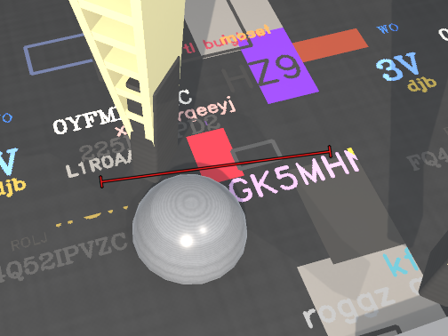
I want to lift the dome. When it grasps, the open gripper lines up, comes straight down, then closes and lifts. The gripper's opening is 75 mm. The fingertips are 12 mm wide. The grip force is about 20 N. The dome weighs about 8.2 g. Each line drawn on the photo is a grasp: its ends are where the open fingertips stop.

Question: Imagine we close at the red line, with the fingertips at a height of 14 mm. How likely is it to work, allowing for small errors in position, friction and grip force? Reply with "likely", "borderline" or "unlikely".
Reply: unlikely
